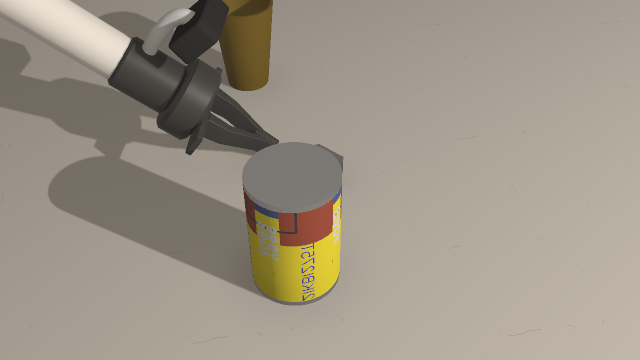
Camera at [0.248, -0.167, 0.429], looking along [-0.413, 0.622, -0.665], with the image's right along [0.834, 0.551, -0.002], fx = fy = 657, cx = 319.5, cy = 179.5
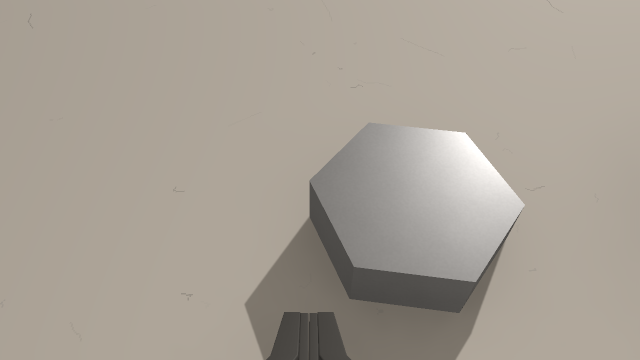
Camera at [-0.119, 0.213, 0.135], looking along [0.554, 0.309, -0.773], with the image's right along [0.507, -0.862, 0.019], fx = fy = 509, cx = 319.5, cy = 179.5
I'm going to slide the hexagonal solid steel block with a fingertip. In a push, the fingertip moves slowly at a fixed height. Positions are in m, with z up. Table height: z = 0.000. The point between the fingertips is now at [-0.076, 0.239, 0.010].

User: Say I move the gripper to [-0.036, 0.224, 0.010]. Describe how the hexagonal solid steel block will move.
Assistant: It slides, and turns counterclockwise by about 20° (seen from above).

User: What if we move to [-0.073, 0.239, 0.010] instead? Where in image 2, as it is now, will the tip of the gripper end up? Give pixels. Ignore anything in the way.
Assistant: [315, 331]

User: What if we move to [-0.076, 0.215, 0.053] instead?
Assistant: [426, 312]
